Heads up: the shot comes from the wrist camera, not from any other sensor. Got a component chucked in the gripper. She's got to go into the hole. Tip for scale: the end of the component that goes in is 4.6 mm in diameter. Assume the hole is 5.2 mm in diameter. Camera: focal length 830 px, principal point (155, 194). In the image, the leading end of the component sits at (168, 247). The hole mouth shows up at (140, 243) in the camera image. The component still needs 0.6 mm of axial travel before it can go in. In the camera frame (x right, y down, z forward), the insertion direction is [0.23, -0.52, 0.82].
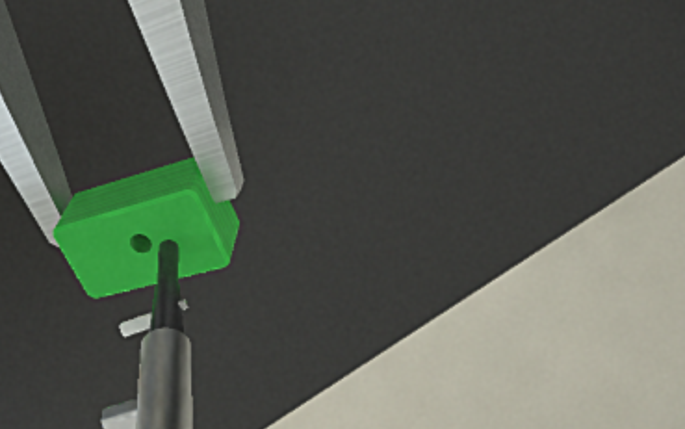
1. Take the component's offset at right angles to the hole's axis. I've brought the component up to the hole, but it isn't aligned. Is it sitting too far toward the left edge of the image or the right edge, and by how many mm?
The right edge, 6 mm
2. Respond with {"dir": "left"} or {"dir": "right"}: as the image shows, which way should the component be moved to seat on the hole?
{"dir": "left"}
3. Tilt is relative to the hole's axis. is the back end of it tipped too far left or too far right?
right
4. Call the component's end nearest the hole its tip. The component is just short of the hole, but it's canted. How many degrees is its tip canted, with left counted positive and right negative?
+11°
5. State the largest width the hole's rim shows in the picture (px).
23
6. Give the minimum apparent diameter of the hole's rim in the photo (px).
18
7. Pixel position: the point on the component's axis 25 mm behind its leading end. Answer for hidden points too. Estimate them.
(166, 321)
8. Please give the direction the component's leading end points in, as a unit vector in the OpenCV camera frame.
[0.03, -0.54, 0.84]
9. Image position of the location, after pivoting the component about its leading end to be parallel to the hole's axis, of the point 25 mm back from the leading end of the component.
(141, 319)
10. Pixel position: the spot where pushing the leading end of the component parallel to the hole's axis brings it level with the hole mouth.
(169, 246)
